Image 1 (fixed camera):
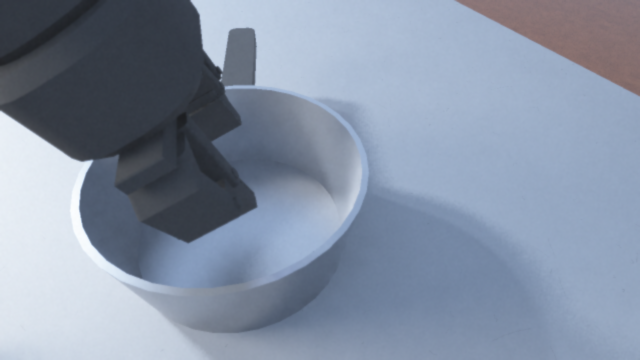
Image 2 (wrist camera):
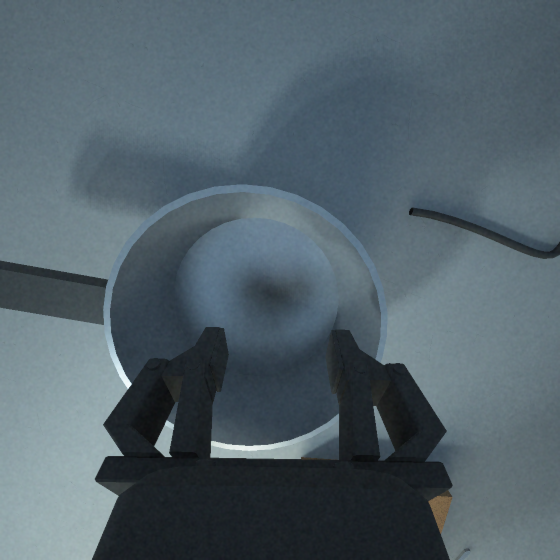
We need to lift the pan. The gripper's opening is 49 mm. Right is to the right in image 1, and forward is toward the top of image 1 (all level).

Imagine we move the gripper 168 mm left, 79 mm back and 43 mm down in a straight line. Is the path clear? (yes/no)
no
